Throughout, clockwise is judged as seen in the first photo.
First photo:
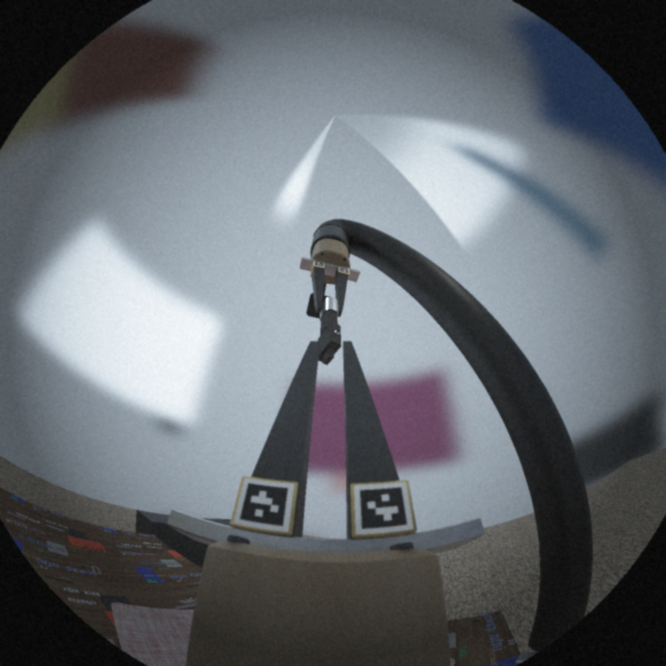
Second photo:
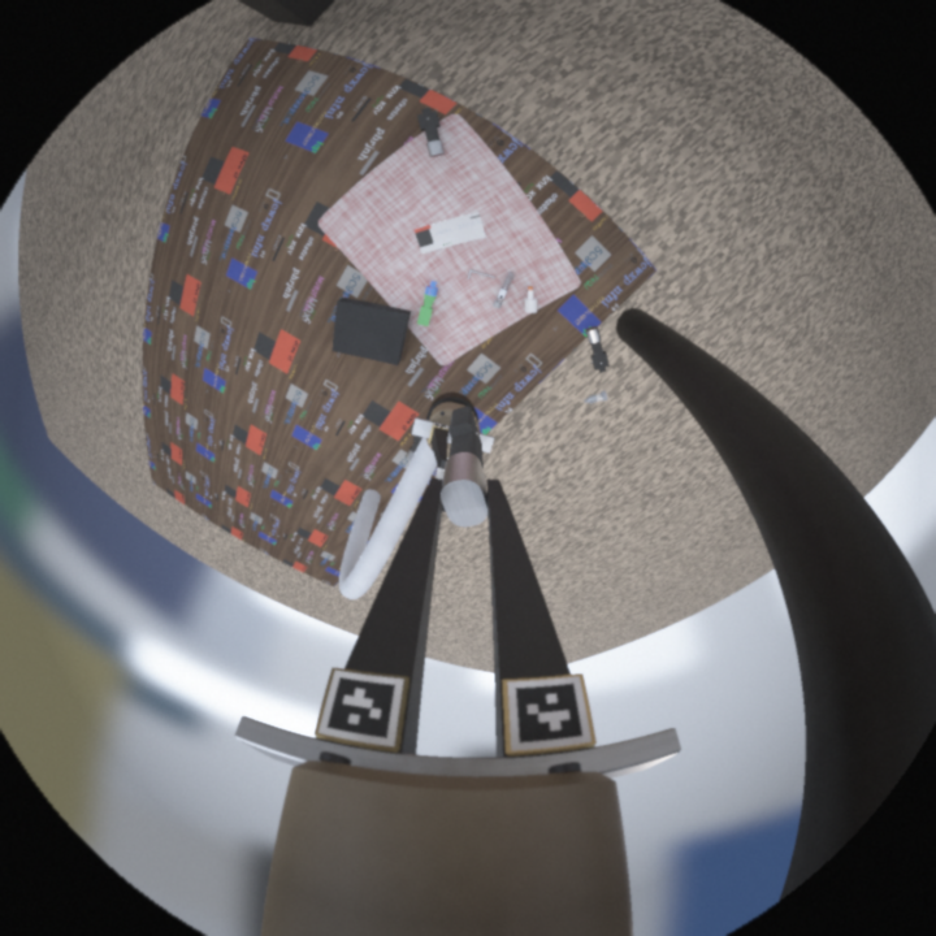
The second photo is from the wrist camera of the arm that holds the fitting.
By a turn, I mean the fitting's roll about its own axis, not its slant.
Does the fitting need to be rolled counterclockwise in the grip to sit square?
yes
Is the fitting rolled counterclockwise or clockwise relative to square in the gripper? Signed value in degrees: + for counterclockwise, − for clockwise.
-16
